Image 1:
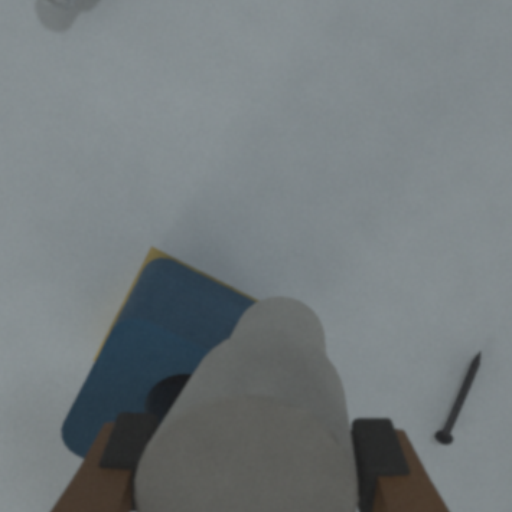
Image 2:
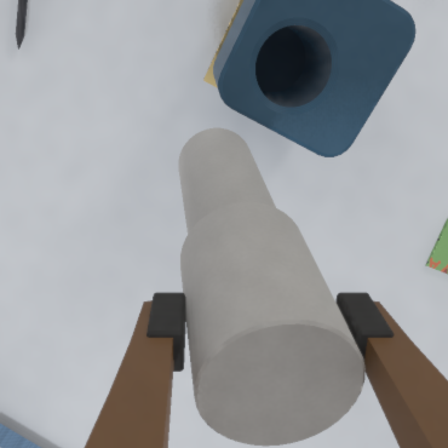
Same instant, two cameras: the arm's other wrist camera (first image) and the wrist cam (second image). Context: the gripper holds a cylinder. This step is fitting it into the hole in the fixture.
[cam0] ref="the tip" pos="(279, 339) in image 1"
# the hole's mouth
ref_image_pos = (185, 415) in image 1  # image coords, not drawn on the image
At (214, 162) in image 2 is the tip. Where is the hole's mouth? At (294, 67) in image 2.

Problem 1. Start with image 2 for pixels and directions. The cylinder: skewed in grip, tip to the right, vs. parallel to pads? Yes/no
no

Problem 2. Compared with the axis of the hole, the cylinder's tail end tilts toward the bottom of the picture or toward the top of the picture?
down

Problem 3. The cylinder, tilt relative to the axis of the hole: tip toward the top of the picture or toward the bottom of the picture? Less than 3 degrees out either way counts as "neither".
up

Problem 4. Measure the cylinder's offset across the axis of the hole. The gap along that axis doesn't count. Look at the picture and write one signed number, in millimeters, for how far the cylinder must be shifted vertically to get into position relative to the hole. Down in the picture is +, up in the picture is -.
-27 mm

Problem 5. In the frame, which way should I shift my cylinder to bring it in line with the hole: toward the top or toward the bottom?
top

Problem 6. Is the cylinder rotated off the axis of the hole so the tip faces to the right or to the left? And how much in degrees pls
5 degrees left

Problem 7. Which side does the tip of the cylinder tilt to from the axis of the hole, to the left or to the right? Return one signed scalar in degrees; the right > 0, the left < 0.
-5

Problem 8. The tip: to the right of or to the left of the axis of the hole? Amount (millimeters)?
24 mm left

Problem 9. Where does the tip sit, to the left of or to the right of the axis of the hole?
left
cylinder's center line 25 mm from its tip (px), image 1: (275, 363)
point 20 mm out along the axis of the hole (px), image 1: (178, 449)
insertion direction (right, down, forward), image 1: [0.16, -0.17, 0.97]
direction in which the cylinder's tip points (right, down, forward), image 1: [0.24, -0.02, 0.97]
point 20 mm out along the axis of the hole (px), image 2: (306, 72)
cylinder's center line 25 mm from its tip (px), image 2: (224, 196)
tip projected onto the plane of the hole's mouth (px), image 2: (213, 155)
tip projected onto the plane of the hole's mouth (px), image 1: (278, 327)
